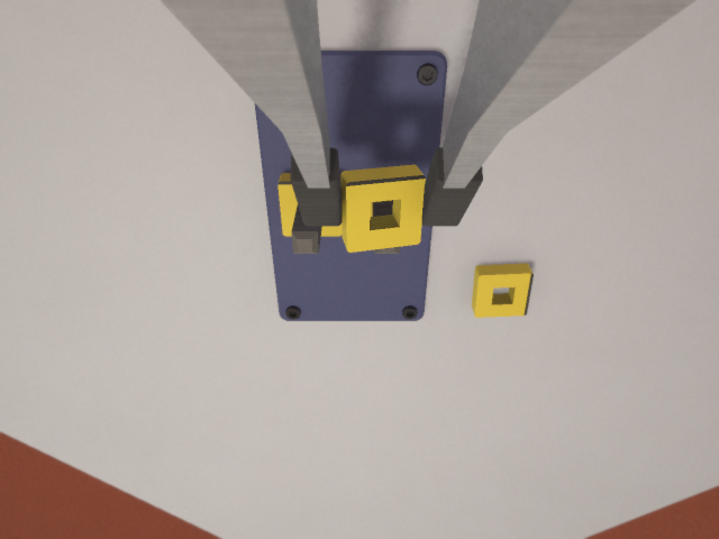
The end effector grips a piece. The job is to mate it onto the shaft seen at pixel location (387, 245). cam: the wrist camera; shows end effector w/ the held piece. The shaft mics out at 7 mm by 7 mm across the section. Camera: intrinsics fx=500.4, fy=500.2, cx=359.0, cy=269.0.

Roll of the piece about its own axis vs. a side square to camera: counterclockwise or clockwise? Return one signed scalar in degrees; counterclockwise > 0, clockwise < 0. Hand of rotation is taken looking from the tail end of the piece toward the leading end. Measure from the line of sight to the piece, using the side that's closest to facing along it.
-27
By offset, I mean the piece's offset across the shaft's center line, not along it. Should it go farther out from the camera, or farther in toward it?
Farther out from the camera, 15 mm.
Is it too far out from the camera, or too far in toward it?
Too far in toward the camera, 15 mm.
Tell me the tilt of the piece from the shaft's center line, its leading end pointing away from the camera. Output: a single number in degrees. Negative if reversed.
-2
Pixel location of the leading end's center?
(378, 202)
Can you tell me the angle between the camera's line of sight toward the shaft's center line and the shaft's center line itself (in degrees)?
32 degrees
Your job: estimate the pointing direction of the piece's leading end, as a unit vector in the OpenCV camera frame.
[-0.22, -0.56, 0.80]
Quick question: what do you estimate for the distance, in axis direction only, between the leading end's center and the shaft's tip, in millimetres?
4 mm
